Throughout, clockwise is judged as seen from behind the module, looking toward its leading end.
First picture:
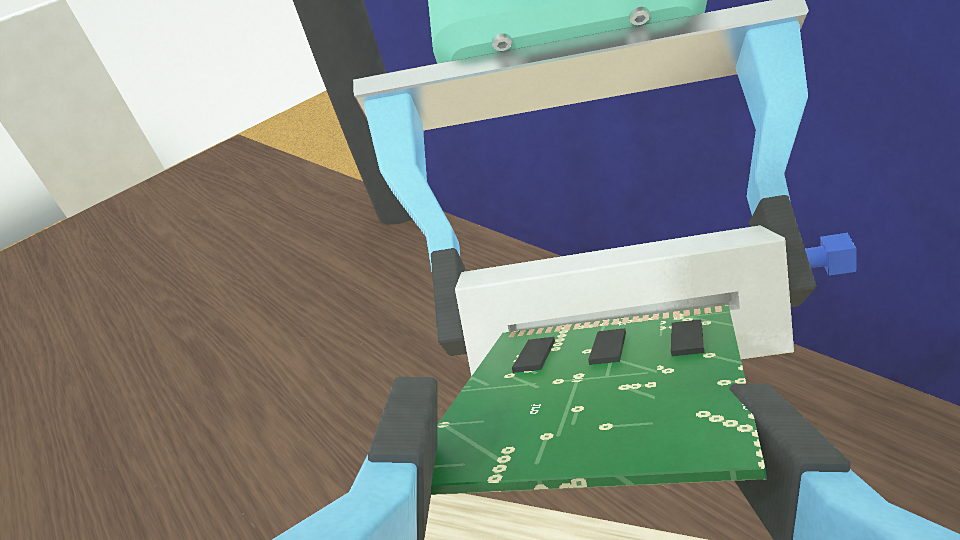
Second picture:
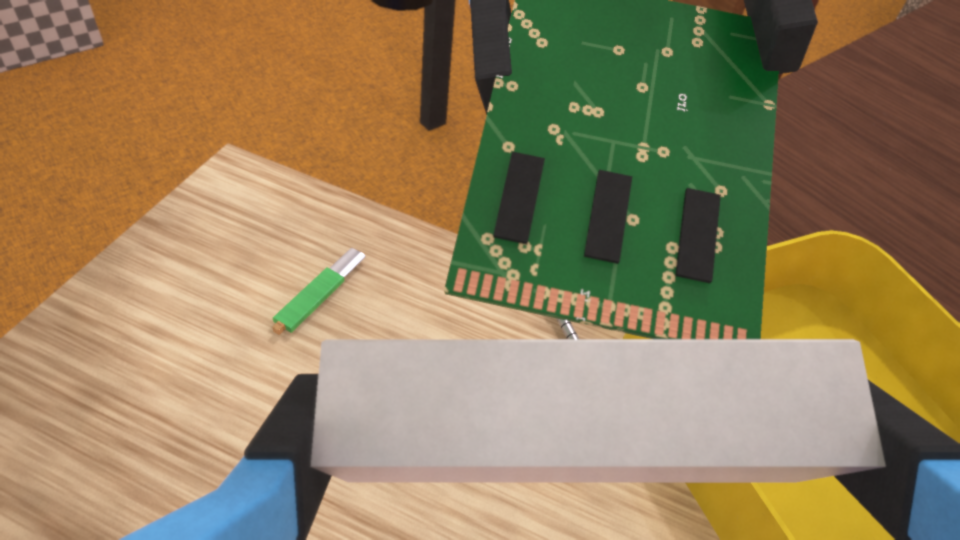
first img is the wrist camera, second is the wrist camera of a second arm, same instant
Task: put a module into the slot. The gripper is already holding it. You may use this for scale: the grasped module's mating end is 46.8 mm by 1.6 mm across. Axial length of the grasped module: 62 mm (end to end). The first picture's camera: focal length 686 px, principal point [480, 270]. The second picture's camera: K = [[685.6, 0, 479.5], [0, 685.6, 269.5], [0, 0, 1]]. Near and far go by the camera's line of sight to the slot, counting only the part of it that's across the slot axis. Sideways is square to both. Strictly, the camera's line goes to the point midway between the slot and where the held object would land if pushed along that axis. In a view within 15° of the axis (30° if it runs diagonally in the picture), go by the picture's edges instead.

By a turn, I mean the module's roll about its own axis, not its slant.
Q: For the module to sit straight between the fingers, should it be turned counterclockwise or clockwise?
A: Clockwise
